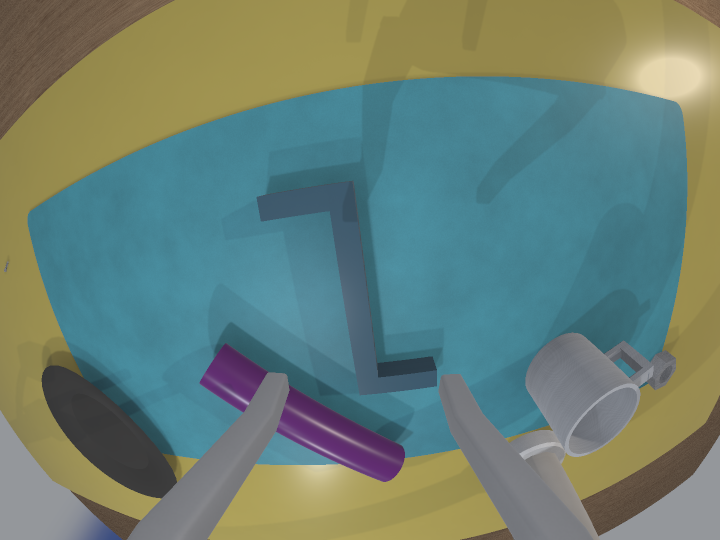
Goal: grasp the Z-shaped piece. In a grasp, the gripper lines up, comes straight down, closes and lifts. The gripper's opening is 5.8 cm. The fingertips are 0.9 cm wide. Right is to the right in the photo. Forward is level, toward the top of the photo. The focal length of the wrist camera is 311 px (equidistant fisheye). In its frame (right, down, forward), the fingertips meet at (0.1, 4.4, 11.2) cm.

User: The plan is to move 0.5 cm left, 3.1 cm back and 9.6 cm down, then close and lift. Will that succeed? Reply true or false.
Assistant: true

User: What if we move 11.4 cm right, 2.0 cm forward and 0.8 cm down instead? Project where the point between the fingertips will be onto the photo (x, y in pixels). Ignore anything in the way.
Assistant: (608, 319)

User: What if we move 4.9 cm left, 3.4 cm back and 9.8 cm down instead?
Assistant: (295, 333)

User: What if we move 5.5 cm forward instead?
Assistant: (364, 242)

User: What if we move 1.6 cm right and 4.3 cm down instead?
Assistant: (397, 331)

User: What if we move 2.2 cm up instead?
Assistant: (363, 428)

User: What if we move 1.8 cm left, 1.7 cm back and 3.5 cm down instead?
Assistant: (328, 367)

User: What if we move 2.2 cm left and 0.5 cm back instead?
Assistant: (307, 394)

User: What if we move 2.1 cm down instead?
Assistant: (364, 355)
